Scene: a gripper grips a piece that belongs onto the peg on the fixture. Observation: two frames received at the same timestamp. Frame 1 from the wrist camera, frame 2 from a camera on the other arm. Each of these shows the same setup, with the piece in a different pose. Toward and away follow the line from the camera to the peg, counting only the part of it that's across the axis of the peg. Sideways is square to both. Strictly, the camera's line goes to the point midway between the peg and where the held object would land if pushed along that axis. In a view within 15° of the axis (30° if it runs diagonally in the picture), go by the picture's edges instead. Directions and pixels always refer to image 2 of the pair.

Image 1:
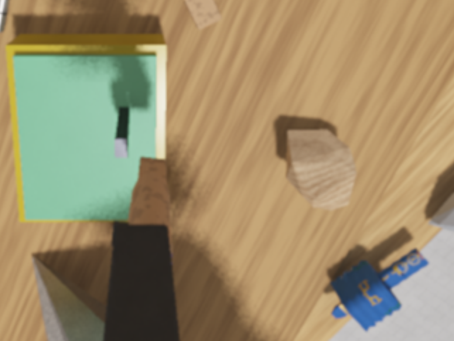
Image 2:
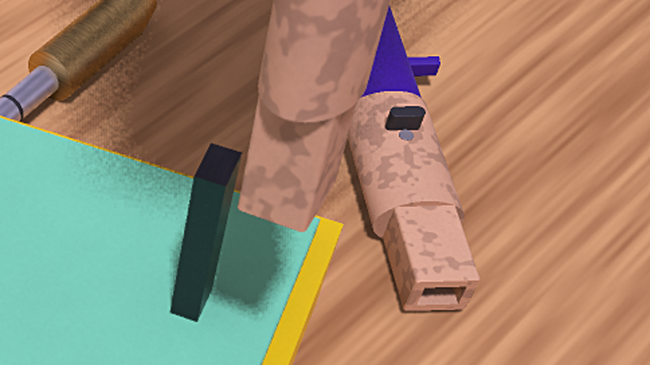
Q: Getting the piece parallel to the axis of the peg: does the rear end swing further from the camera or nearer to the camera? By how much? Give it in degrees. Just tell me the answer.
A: Nearer, 5°

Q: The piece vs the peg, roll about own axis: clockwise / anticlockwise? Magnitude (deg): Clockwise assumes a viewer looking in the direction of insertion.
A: Clockwise, 5°

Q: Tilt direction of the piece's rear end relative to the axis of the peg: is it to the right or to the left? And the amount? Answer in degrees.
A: Left, 2°

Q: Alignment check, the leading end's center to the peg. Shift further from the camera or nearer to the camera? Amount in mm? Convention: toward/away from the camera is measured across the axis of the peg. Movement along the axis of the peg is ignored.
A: Further, 8.3 mm

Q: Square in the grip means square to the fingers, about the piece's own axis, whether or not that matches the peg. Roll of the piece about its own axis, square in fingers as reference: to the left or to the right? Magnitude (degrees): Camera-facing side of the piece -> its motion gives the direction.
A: Left, 5°
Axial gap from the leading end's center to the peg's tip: 5.0 mm

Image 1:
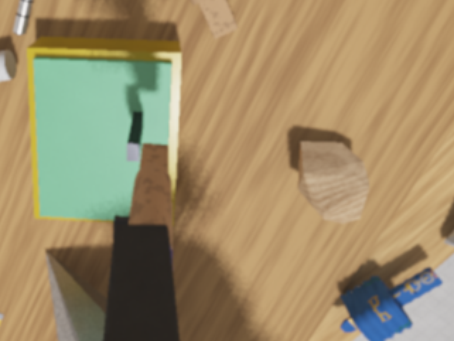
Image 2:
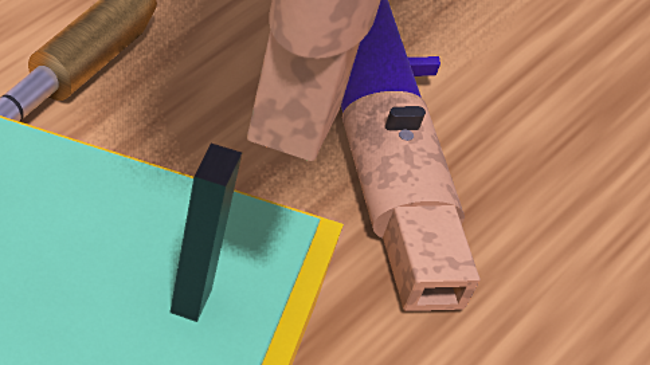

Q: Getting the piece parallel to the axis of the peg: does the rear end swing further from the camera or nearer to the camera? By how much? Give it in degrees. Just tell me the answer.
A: 0°

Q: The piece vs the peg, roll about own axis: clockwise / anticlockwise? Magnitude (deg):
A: Clockwise, 2°

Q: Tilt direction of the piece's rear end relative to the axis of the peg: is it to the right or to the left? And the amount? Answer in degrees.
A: 0°

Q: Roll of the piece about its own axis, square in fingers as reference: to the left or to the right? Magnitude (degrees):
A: Left, 3°
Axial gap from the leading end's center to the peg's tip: 8.3 mm

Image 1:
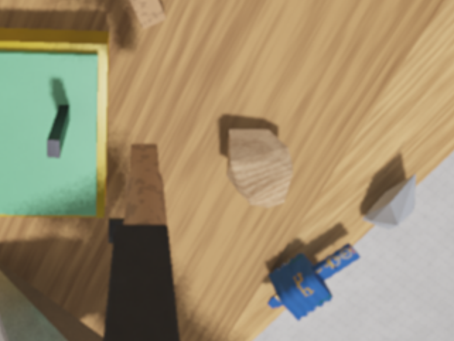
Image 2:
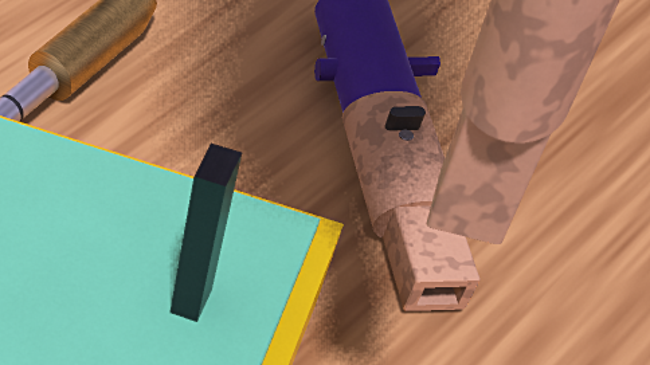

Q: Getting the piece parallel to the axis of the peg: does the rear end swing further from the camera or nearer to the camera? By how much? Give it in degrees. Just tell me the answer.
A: Nearer, 2°

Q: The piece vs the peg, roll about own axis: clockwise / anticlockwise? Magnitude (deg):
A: Anticlockwise, 2°

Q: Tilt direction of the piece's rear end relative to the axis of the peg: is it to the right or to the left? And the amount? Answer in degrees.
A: Left, 2°

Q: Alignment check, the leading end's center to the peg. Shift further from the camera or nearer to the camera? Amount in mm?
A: Further, 1.3 mm

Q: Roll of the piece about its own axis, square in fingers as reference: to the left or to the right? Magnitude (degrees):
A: 0°
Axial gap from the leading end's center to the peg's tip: 5.7 mm

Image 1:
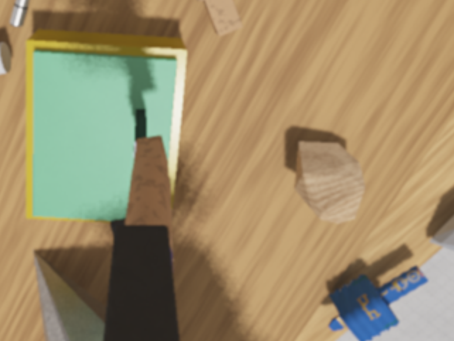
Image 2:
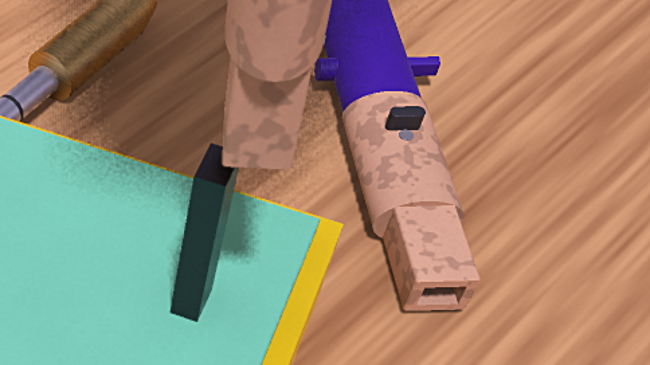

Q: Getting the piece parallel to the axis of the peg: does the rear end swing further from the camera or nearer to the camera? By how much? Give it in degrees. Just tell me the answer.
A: Further, 2°

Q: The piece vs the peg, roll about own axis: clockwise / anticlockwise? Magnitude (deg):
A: Anticlockwise, 17°

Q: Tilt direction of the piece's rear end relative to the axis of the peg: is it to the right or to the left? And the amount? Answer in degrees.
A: Left, 3°

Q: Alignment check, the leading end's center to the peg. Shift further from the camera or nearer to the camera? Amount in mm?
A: Nearer, 1.8 mm

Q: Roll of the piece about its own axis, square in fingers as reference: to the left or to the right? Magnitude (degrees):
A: Right, 13°
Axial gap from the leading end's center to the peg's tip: 4.4 mm

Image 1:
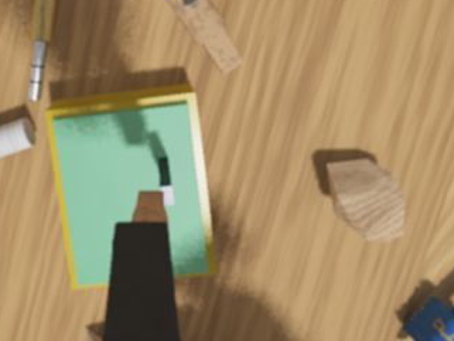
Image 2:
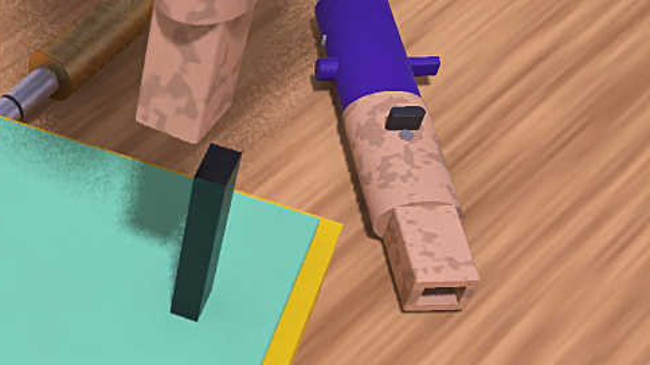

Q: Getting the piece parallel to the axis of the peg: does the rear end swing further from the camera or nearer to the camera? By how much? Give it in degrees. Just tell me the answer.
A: Nearer, 9°

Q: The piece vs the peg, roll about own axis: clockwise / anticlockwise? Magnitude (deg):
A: Clockwise, 7°

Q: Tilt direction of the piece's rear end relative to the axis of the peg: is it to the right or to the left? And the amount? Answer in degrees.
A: Right, 2°

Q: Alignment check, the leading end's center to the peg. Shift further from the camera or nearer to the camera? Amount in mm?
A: Nearer, 1.2 mm

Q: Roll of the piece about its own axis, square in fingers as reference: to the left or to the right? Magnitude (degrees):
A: 0°
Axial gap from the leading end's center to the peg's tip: 7.1 mm
